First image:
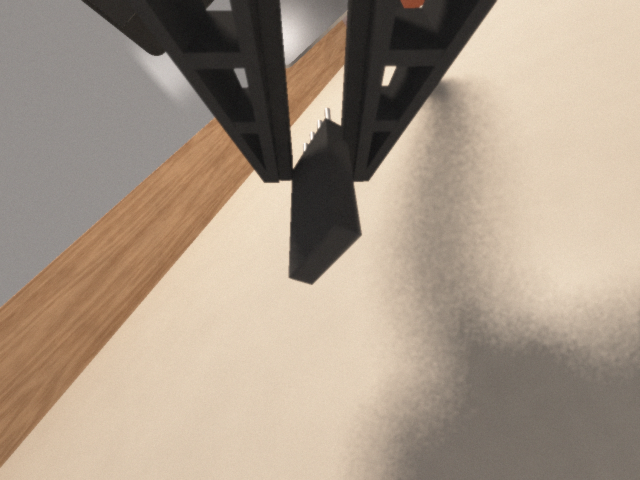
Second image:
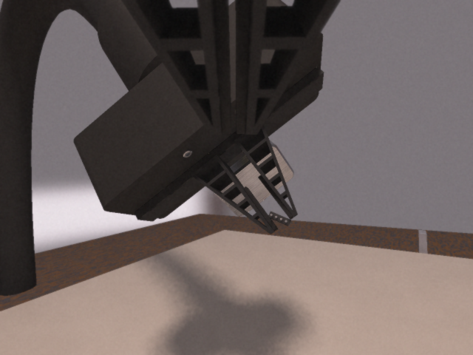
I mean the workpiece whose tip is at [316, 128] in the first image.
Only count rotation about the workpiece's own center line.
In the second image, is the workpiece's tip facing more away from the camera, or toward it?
Toward

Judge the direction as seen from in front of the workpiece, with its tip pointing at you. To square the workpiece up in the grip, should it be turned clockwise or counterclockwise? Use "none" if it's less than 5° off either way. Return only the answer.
Clockwise

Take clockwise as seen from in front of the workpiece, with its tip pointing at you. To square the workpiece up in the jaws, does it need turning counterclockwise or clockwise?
Clockwise

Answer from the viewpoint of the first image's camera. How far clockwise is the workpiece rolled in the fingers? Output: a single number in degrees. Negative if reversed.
30.3

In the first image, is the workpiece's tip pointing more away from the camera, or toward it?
Away

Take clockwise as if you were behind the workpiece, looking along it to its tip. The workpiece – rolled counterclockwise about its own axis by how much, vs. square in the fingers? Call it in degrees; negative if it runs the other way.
-30.3
